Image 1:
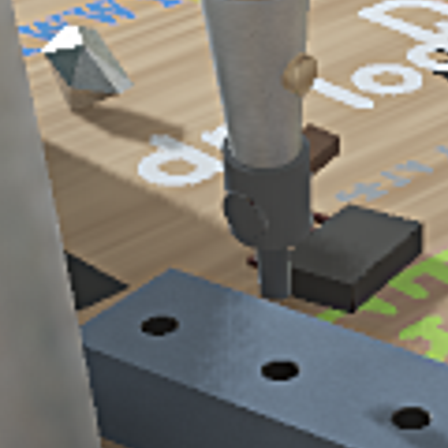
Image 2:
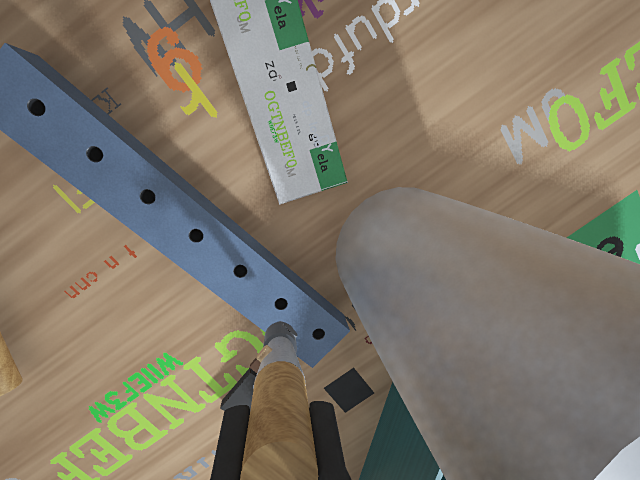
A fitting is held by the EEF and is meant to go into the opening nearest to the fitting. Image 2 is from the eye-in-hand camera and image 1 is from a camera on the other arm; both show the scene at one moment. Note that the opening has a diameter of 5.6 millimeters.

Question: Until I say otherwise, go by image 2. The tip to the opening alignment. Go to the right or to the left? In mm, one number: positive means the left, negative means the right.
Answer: -0.5
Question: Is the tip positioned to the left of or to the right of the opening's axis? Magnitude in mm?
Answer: 0.5 mm left
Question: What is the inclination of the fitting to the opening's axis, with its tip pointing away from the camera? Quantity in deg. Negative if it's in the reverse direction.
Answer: 10
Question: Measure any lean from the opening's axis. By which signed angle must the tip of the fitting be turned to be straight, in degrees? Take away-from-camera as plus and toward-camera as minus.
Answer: -10°
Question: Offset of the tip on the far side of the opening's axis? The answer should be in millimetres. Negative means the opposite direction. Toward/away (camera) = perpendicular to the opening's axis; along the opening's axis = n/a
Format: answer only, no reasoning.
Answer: 5.6
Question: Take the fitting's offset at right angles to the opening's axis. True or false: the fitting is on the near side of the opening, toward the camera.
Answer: False
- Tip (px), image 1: x=275, y=291
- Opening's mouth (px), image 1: x=280, y=370
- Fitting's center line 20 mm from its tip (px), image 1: x=267, y=178
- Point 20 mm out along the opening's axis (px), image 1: x=270, y=249
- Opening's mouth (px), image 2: x=281, y=304
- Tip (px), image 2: x=280, y=326
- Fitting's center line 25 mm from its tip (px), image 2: x=280, y=349
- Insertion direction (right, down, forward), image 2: [-0.11, -0.26, 0.96]
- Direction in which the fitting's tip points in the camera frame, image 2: [-0.12, -0.08, 0.99]
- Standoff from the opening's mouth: 10.2 mm
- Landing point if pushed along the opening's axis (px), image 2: x=280, y=315
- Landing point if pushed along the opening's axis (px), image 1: x=280, y=350
